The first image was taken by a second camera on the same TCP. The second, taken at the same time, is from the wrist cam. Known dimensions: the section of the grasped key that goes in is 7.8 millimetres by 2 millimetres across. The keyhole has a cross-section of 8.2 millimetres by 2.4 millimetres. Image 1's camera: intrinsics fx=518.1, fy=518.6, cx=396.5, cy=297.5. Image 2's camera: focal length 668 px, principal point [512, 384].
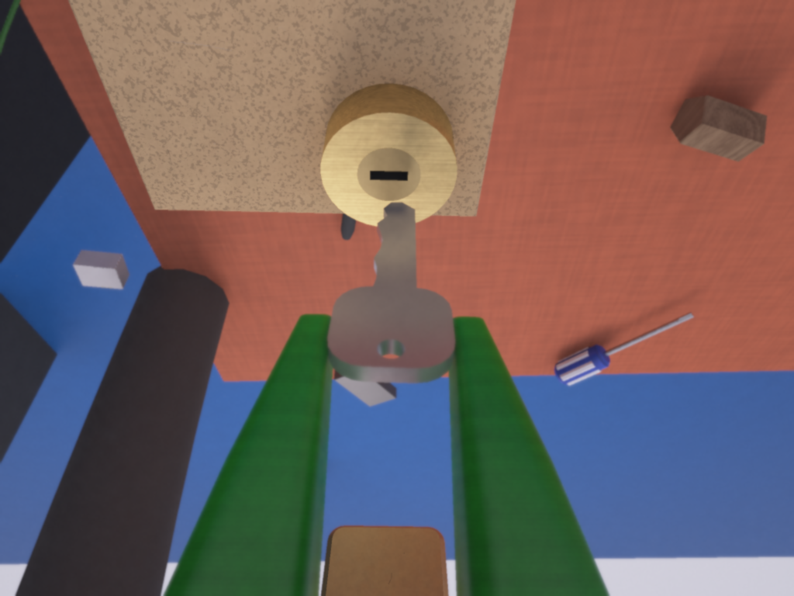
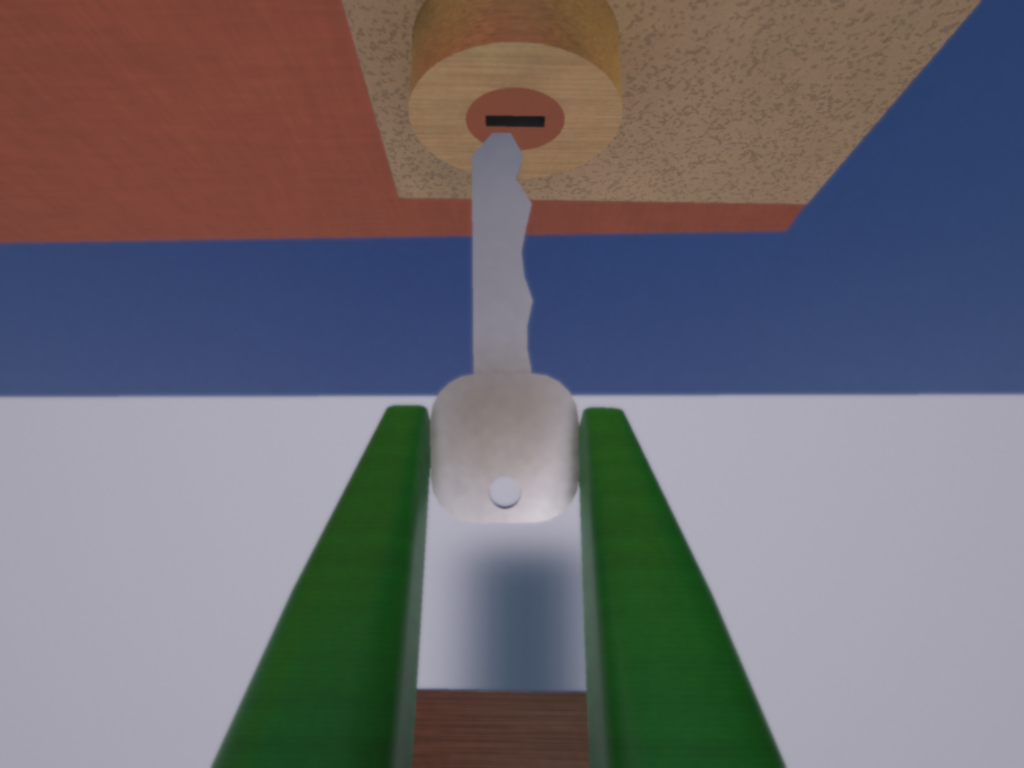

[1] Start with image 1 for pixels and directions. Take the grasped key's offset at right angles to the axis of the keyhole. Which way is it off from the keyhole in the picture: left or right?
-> Right
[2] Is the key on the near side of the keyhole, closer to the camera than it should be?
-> No
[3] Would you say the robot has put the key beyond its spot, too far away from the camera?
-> Yes
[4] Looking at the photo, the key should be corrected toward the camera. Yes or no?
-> Yes
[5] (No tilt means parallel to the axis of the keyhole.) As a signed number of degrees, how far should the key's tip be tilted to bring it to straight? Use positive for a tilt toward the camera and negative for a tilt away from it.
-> +11°
